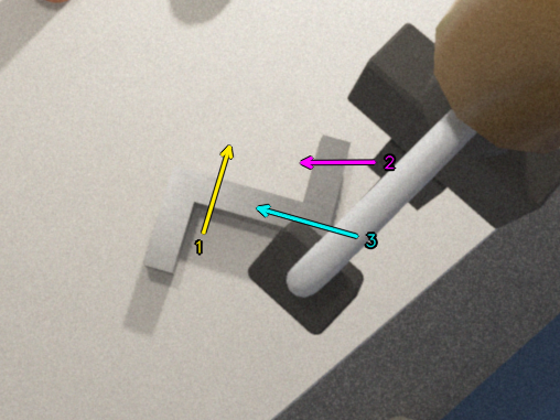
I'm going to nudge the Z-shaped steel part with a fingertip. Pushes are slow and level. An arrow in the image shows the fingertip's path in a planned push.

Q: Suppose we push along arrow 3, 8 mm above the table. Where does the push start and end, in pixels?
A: From [356, 236] to [258, 208]

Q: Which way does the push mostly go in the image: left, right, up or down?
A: left

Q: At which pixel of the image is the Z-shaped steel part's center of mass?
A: [248, 205]

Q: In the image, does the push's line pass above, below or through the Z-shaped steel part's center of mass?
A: Through it

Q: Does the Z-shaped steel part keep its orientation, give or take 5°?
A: Yes.
